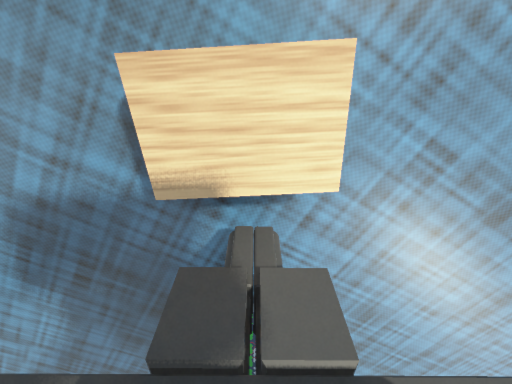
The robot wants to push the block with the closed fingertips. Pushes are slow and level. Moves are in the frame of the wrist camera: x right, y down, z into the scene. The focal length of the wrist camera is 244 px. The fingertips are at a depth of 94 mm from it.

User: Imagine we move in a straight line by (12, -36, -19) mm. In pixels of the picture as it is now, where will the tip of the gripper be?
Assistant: (293, 147)

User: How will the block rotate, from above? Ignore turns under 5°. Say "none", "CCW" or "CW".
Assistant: CCW

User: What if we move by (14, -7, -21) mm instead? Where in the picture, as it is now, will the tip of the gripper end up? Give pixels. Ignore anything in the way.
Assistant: (298, 241)
